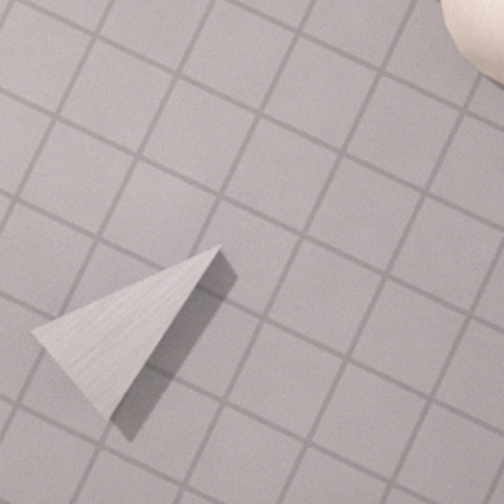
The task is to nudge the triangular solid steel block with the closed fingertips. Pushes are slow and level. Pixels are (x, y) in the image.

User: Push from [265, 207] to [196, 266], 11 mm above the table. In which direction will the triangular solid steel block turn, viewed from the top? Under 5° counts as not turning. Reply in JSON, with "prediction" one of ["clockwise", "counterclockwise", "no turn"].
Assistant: {"prediction": "no turn"}
